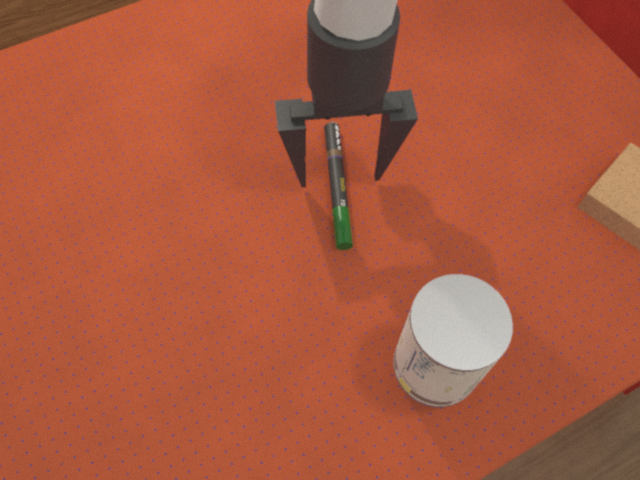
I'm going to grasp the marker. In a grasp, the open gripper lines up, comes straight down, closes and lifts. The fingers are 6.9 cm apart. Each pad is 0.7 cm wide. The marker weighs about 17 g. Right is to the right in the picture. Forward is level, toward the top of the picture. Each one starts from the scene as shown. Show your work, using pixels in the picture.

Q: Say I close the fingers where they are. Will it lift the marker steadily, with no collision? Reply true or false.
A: Open fingertips: (305, 184) and (374, 178)
Their height above the table: 0.8 cm
Way in: clear.
The fingers overlap it by 0.8 cm from their tips.
Width at the pads: 1.5 cm
Once gripped, the pads press on it about 5° from head-on.
Weight: about 17 g
Center of mass: (337, 184), 0.2 cm horizontally from the middle of where it's gripped
The pads can hold that.
Answer: true

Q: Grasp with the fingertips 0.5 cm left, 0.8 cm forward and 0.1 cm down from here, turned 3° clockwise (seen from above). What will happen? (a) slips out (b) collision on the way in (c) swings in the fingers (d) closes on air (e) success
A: Open fingertips: (300, 176) and (369, 174)
Their height above the table: 0.7 cm
Way in: clear.
The fingers overlap it by 0.9 cm from their tips.
Width at the pads: 1.5 cm
Once gripped, the pads press on it head-on.
Weight: about 17 g
Center of mass: (337, 184), 1.0 cm horizontally from the middle of where it's gripped
The pads can hold that.
Answer: e

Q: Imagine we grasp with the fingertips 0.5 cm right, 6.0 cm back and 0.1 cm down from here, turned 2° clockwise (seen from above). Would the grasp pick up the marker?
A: Open fingertips: (309, 238) and (381, 233)
Their height above the table: 0.7 cm
Way in: clear.
The fingers overlap it by 0.9 cm from their tips.
Width at the pads: 1.5 cm
Once gripped, the pads press on it head-on.
Weight: about 17 g
Center of mass: (337, 184), 5.8 cm horizontally from the middle of where it's gripped
The pads can hold that.
Answer: Yes.

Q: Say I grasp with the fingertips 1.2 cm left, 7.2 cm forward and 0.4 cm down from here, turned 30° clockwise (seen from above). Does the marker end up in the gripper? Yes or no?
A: Open fingertips: (297, 114) and (358, 136)
Their height above the table: 0.4 cm
Way in: clear.
The fingers overlap it by 1.2 cm from their tips.
They only catch its edge, so the first finger pushes it aside.
Answer: No

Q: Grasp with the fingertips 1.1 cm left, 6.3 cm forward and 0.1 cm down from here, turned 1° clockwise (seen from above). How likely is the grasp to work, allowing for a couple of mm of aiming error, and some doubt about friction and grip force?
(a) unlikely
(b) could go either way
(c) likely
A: Open fingertips: (295, 132) and (361, 128)
Their height above the table: 0.7 cm
Way in: clear.
The fingers overlap it by 0.9 cm from their tips.
Width at the pads: 1.5 cm
Once gripped, the pads press on it head-on.
Weight: about 17 g
Center of mass: (337, 184), 6.7 cm horizontally from the middle of where it's gripped
The pads can hold that.
Answer: c

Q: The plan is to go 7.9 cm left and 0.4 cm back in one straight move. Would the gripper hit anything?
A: Path of the gripper's tip: (340, 181) to (260, 184)
Height above the table: 0.8 cm to 0.8 cm
After 3.0 cm, a finger hits the marker at (344, 176).
Answer: Yes
